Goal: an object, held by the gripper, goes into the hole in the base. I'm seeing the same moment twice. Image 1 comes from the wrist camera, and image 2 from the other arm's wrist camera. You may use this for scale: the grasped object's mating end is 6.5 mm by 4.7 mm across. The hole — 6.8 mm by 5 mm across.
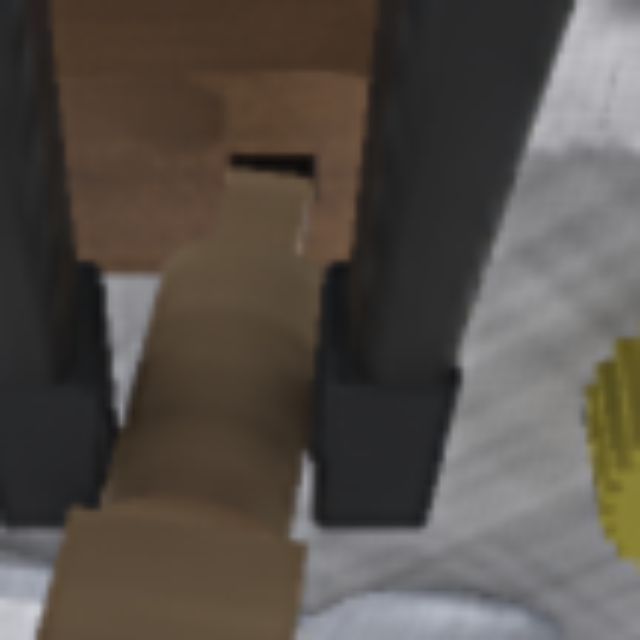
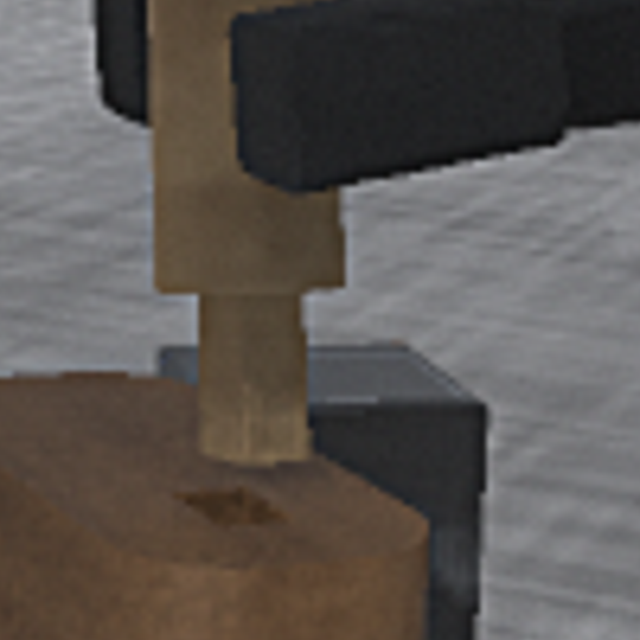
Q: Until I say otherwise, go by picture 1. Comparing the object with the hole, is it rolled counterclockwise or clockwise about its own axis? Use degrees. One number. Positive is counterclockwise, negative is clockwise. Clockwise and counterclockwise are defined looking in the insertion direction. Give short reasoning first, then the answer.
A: Across its leading end, its midline runs from [229, 187] to [310, 198]
Matched to the hole, that would run from [229, 188] to [310, 197]
So it's rolled about 2° clockwise
Answer: -2
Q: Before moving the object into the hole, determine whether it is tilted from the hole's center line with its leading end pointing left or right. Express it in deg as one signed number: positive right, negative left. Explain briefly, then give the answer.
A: Leading end at [269, 192]
30 mm back along its center line: [201, 495]
If it were straight, that would be at [276, 498]
The difference has a component of 74.9 px left
At about 14.26 px/mm, that's 74.9 / 14.26 = 5.3 mm
Its rear end leans asin(5.3 / 30) = 10° that way, so its leading end points right
Answer: 10
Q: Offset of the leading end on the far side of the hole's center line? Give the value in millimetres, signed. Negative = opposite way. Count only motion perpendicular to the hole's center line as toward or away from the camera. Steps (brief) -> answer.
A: Picture 1: leading end at [269, 192], hole at [271, 179]
Picture 2: leading end at [255, 457], hole at [234, 506]
Let g be the gap along the axis, d the offset away from picture 1's camera, and s the offset to the right in picture 1
s ≈ -0.2 mm
In picture 1 it looks 1.1 mm out along the axis: 0.7 g + 0.71 d = 1.1
In picture 2 it looks 3.1 mm out along the axis: 0.96 g - 0.14 d - 0.25 s = 3.1
Solving: g = 3.0 mm, d = -1.4 mm
Answer: -1.4
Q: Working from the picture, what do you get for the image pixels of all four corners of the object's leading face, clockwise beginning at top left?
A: [229, 166], [311, 177], [308, 218], [229, 208]
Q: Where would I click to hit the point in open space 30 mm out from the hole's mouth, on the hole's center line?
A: [277, 476]
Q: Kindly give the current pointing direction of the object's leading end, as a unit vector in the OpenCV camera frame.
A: [0.18, -0.80, 0.58]
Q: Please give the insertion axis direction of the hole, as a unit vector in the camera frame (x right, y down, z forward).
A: [0.00, -0.81, 0.59]
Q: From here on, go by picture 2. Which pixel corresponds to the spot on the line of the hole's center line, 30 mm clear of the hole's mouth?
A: [259, 42]
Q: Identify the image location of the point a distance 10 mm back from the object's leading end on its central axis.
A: [250, 299]
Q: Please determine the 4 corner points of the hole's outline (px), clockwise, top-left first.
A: [176, 494], [244, 488], [293, 519], [223, 525]
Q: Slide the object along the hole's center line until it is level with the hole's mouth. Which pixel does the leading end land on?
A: [252, 504]
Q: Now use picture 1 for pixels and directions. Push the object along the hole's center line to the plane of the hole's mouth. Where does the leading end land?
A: [269, 166]
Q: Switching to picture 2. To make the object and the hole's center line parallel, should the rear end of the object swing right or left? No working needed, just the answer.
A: right
